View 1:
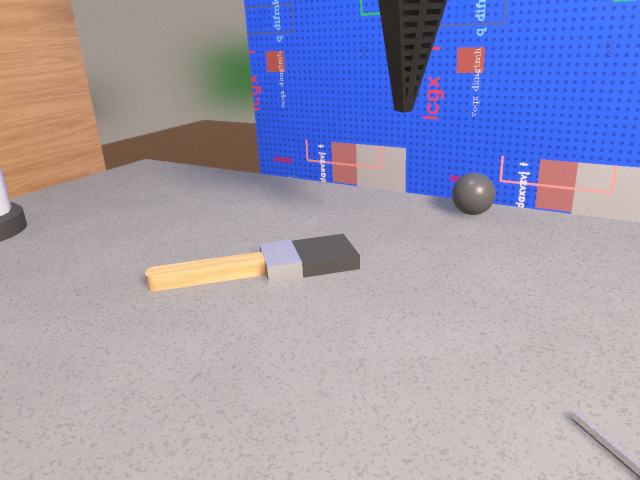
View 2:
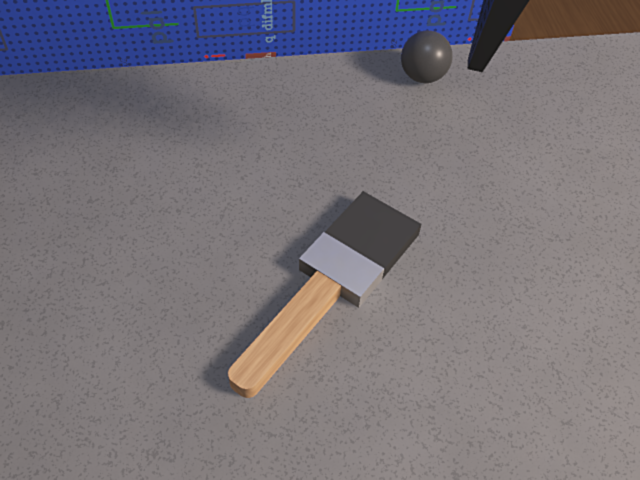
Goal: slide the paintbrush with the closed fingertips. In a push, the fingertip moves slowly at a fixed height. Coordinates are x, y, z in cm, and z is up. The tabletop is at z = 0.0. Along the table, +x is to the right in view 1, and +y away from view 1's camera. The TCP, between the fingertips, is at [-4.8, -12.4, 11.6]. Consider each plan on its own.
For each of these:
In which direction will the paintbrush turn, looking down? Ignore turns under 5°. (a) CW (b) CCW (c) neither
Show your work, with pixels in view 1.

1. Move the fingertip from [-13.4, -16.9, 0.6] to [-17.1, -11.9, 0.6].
Center of mass: [271, 261]
Path: [290, 283] to [247, 257]
Looking along the push, its line passes 0.9 cm left of the center of mass.
Pushing on the left turns it clockwise.
Answer: a

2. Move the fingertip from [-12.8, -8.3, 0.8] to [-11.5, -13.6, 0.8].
Center of mass: [271, 261]
Path: [302, 235] to [316, 260]
Looking along the push, its line passes 3.3 cm left of the center of mass.
Pushing on the left turns it clockwise.
Answer: a

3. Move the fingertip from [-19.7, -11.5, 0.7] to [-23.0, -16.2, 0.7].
Center of mass: [271, 261]
Path: [215, 255] to [158, 284]
Looking along the push, its line passes 4.7 cm right of the center of mass.
Pushing on the right turns it counterclockwise.
Answer: b

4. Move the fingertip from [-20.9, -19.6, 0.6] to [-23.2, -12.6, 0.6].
Center of mass: [271, 261]
Path: [176, 307] to [169, 264]
Looking along the push, its line passes 7.6 cm left of the center of mass.
Pushing on the left turns it clockwise.
Answer: a

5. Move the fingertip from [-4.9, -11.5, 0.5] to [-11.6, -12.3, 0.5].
Center of mass: [271, 261]
Path: [399, 249] to [315, 257]
Looking along the push, its line passes 0.4 cm right of the center of mass.
That leaves almost no lever to turn it.
Answer: c

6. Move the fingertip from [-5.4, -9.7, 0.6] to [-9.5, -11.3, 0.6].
Center of mass: [271, 261]
Path: [390, 240] to [341, 249]
Looking along the push, its line passes 0.4 cm left of the center of mass.
That leaves almost no lever to turn it.
Answer: c

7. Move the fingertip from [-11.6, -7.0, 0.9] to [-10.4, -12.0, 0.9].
Center of mass: [271, 261]
Path: [316, 228] to [330, 251]
Looking along the push, its line passes 4.8 cm left of the center of mass.
Pushing on the left turns it clockwise.
Answer: a

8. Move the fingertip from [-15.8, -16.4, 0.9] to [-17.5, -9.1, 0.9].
Center of mass: [271, 261]
Path: [257, 278] to [246, 241]
Looking along the push, its line passes 1.4 cm left of the center of mass.
Pushing on the left turns it clockwise.
Answer: a
